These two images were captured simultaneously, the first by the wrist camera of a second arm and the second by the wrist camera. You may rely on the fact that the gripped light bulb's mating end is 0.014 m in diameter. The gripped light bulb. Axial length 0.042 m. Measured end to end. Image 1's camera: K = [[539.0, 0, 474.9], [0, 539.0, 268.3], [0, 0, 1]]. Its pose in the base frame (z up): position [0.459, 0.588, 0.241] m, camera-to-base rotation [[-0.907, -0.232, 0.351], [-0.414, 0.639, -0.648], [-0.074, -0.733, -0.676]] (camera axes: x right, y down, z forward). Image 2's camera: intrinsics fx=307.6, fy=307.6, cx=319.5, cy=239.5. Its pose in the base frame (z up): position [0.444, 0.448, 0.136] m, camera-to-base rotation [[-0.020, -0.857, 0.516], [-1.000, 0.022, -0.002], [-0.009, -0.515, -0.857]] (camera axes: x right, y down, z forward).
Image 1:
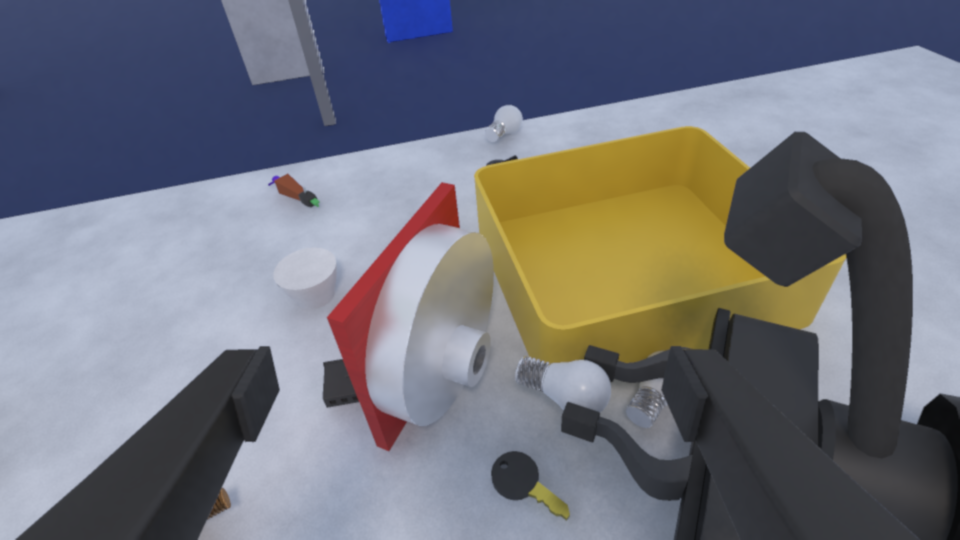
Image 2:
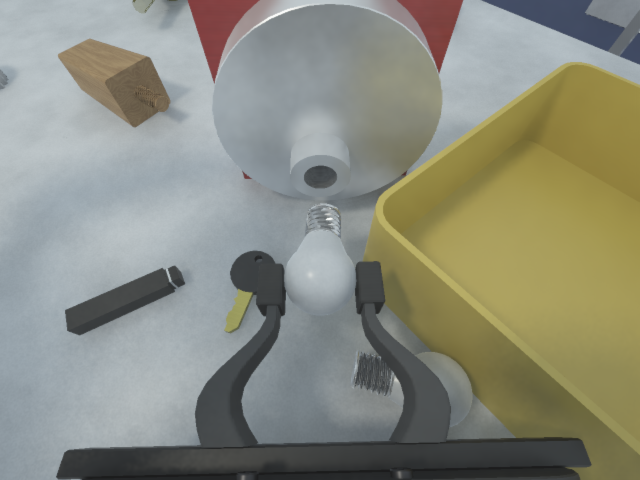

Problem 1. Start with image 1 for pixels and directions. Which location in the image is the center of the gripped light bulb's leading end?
(521, 369)
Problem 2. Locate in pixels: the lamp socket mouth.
(479, 359)
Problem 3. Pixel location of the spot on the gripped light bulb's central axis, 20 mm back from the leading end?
(561, 382)
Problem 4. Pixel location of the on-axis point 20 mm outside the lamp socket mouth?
(518, 372)
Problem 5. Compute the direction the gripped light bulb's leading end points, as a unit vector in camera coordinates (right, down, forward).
[-0.86, -0.20, 0.46]
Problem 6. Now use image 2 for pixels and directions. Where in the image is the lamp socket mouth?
(320, 177)
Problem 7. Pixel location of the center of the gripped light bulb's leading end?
(324, 214)
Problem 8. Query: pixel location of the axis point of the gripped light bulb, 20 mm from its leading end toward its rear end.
(321, 255)
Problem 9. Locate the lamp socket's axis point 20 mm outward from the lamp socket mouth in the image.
(321, 214)
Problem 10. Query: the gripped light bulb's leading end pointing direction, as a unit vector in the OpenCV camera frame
[0.05, -0.80, 0.60]
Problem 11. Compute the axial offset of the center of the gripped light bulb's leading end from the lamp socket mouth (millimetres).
21.1
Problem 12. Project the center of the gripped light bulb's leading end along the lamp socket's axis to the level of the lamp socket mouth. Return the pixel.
(322, 175)
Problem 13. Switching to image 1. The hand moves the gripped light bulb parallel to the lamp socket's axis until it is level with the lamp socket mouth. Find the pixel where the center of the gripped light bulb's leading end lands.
(480, 356)
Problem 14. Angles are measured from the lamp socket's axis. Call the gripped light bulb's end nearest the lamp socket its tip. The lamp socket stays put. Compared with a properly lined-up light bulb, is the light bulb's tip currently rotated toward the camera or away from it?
The tip is rotated 7° away from the camera.
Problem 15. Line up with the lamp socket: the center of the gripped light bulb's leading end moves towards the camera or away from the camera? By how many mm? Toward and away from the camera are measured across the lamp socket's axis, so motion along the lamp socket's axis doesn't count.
0.6 mm away
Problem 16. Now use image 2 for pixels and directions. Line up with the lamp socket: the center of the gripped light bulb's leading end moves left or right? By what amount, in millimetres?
1.1 mm left
